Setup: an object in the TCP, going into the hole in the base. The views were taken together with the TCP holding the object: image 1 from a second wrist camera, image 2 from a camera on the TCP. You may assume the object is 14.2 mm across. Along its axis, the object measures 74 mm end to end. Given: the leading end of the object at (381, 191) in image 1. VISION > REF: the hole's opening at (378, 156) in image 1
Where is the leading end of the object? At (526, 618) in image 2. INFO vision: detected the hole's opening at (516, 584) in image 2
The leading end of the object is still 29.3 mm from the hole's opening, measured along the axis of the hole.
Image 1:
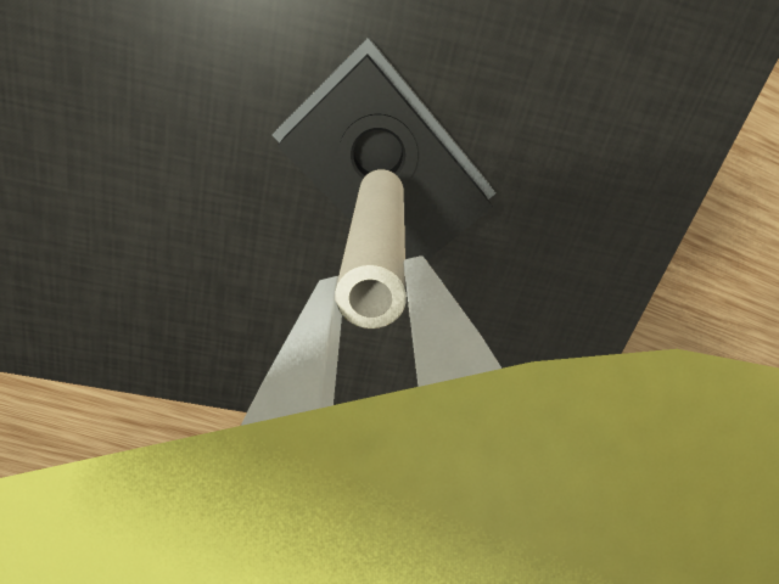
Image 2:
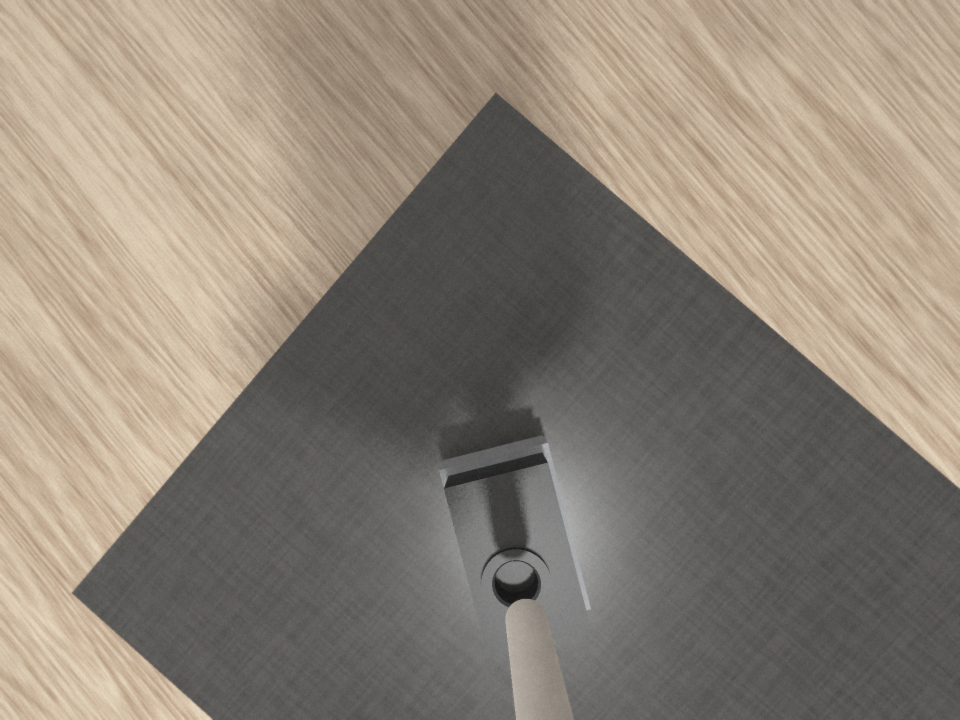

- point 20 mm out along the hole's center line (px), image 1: (378, 170)
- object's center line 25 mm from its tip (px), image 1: (378, 216)
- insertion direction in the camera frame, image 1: [-0.03, -0.46, 0.89]
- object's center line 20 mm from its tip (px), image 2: (534, 664)
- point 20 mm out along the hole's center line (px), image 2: (520, 614)
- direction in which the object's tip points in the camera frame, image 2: [0.00, -0.04, 1.00]
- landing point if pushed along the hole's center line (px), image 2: (519, 573)
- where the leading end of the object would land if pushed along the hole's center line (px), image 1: (380, 168)
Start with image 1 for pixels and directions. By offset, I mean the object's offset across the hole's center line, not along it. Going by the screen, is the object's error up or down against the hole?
The error is down on the screen.
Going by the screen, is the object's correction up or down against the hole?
The correction is up on the screen.
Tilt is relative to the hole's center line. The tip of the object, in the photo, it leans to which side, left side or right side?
right
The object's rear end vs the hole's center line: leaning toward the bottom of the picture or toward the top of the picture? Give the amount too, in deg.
0°
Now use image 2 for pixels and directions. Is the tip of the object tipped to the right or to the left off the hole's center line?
left
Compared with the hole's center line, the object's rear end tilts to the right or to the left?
right
